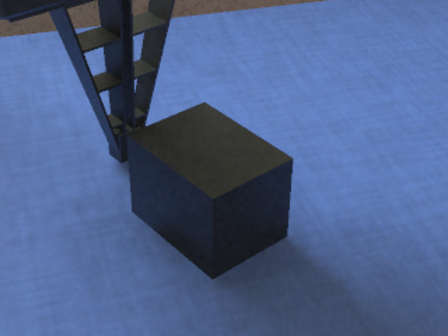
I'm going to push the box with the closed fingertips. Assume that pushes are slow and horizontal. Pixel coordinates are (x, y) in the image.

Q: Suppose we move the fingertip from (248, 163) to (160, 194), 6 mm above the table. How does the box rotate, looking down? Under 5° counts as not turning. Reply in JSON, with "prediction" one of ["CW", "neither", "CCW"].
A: {"prediction": "CCW"}
